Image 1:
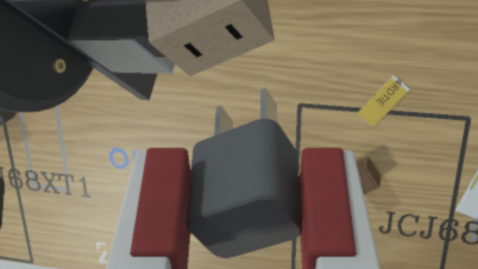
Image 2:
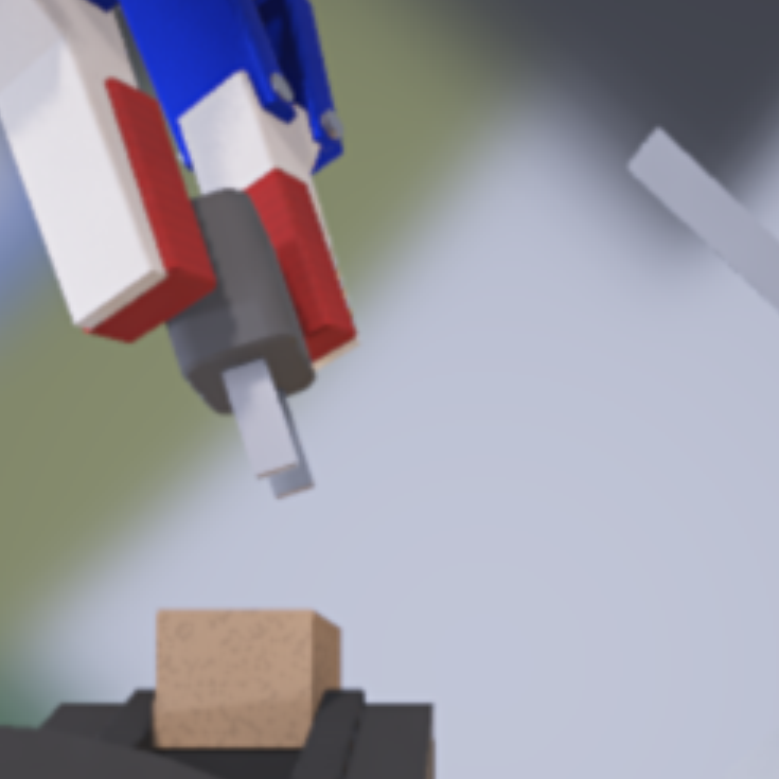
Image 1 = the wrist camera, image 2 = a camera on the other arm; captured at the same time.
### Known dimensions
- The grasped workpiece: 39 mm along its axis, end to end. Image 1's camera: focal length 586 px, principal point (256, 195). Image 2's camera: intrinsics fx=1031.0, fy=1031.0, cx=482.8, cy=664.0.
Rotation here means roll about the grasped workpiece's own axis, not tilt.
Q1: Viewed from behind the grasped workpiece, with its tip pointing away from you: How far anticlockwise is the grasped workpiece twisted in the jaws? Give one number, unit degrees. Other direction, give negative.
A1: +27
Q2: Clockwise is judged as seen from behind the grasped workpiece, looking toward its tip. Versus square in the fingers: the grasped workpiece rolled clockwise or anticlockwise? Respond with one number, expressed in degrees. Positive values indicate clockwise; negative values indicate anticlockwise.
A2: -27
